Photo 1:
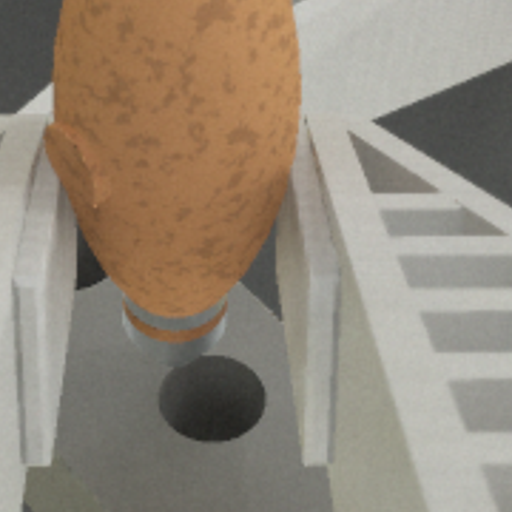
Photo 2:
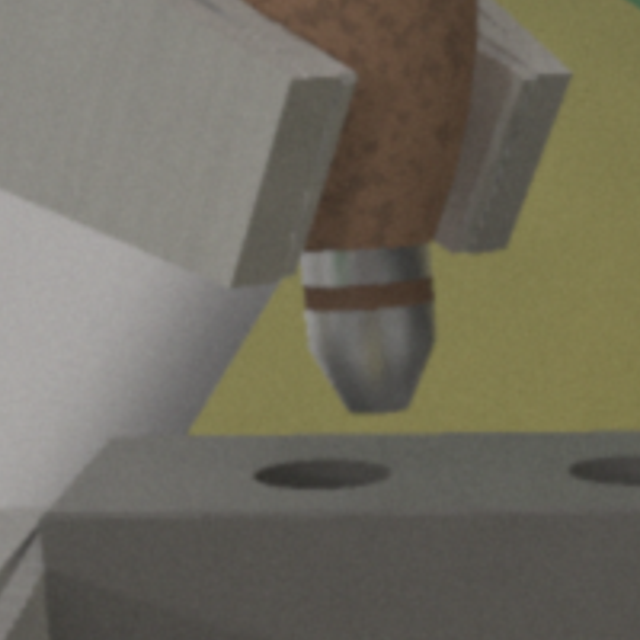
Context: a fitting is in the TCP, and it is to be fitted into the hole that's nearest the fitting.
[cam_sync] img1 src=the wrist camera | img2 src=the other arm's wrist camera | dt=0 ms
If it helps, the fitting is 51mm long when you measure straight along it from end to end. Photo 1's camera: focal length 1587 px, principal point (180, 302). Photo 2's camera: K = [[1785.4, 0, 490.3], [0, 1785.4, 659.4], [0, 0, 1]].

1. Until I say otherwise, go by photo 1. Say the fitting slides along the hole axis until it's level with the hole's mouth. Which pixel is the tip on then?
(174, 376)

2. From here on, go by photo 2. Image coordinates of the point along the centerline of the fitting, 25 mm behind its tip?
(347, 36)

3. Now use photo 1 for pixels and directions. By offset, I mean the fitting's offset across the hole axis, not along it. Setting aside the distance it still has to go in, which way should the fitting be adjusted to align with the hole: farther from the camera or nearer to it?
Nearer

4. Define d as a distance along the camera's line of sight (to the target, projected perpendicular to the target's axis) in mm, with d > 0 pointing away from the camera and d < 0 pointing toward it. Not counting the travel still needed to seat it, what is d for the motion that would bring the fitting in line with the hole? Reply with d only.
-2.4

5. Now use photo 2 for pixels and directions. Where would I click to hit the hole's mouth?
(323, 474)

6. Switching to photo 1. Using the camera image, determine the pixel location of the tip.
(174, 347)

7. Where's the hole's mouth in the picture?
(211, 397)

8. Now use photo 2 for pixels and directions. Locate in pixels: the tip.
(378, 409)

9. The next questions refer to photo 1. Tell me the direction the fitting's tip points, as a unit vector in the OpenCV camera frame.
[-0.01, 0.58, 0.81]

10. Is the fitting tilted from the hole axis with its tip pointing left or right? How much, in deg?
Left, 1°

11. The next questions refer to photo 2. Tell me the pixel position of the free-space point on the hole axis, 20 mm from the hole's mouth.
(312, 182)

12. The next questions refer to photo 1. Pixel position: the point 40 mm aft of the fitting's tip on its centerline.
(177, 23)

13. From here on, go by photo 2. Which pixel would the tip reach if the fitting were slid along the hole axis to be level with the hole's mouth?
(380, 469)

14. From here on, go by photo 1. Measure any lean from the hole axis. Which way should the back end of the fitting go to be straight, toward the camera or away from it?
Away from the camera, by 4°.

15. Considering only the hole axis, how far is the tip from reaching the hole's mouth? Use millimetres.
4.3 mm
